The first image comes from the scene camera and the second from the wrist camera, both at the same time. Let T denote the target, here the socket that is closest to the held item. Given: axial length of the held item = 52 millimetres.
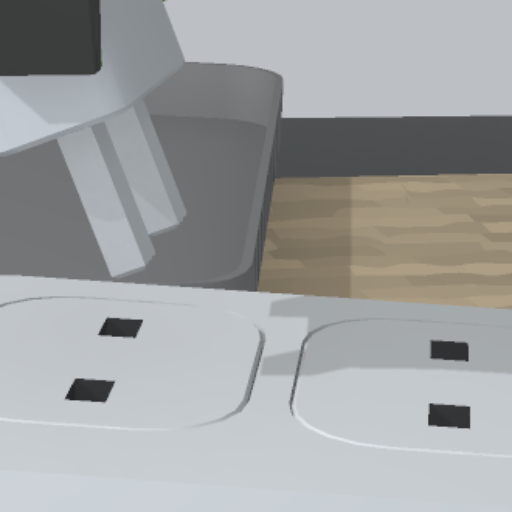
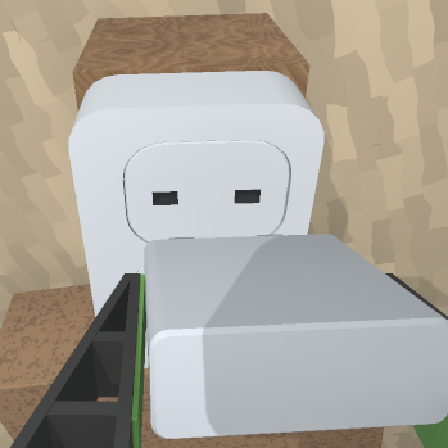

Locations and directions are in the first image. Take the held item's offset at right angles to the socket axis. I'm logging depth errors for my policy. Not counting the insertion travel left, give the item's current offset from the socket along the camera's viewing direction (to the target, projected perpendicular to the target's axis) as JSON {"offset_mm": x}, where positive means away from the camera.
{"offset_mm": 3.0}

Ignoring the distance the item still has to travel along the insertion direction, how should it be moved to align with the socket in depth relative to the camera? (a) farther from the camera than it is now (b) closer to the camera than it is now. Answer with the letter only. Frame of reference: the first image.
b
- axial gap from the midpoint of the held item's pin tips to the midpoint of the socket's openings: 12.6 mm
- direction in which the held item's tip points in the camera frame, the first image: [0.35, 0.91, 0.23]
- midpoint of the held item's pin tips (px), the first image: [153, 247]
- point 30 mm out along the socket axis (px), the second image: [219, 285]
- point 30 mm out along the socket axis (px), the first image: [110, 102]
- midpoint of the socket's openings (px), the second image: [206, 197]
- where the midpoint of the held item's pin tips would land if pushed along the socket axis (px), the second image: [219, 210]
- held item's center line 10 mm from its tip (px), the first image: [121, 166]
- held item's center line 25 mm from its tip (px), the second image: [251, 288]
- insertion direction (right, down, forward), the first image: [-0.05, 0.94, 0.34]

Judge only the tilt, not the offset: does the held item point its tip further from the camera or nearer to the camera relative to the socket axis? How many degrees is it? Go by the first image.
7.9 deg nearer
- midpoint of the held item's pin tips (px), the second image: [225, 243]
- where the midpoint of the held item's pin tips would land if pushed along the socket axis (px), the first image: [150, 350]
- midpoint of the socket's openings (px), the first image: [106, 357]

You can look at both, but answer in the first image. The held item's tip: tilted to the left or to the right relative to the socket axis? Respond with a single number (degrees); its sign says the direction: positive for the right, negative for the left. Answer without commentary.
22.5

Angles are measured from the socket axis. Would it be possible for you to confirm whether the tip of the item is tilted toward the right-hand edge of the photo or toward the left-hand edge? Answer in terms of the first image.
It is tilted toward the right-hand edge.

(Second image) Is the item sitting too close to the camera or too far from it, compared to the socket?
Too far

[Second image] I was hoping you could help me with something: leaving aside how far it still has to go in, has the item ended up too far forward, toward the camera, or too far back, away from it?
back
